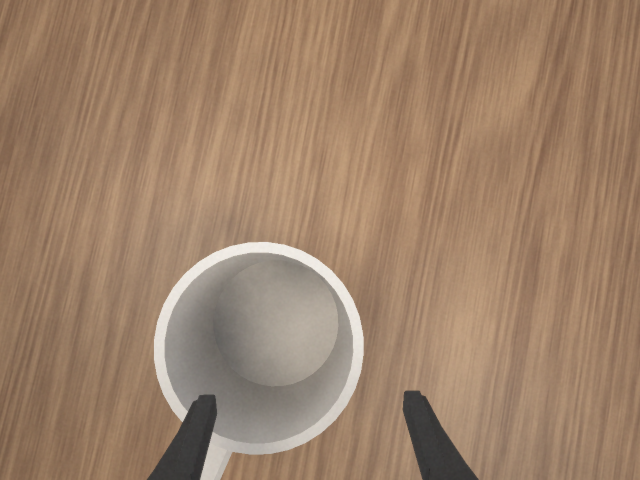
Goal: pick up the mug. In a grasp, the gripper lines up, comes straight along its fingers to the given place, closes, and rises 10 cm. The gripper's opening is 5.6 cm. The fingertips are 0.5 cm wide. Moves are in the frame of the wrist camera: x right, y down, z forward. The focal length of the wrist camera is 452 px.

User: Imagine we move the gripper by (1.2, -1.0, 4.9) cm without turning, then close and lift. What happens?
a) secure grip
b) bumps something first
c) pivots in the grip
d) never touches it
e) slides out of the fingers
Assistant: a
